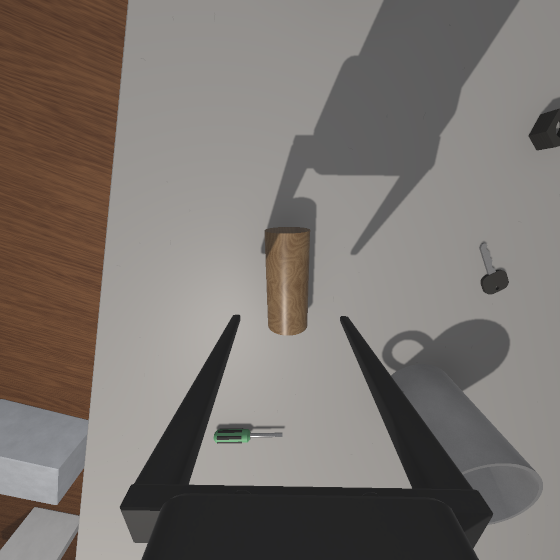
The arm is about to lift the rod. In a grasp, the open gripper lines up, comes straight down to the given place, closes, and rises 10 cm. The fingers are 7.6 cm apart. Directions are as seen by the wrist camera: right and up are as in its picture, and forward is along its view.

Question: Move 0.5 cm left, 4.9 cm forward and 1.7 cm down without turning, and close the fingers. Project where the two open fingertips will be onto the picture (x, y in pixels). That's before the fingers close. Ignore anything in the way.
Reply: [244, 325] and [322, 326]

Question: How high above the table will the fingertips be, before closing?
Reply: 1.9 cm

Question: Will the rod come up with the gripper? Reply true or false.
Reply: false

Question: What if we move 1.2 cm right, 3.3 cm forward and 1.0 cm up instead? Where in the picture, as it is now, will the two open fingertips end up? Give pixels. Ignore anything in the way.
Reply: [260, 299] and [343, 301]

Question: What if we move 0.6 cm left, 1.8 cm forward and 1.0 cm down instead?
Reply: [237, 325] and [327, 326]

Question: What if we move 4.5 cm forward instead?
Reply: [248, 309] and [327, 310]

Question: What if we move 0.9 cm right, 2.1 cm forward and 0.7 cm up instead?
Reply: [255, 305] and [344, 306]

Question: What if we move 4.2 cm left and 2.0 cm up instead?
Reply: [185, 291] and [284, 293]

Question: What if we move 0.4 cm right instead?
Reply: [246, 317] and [345, 318]

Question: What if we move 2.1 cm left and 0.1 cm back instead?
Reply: [213, 317] and [313, 319]
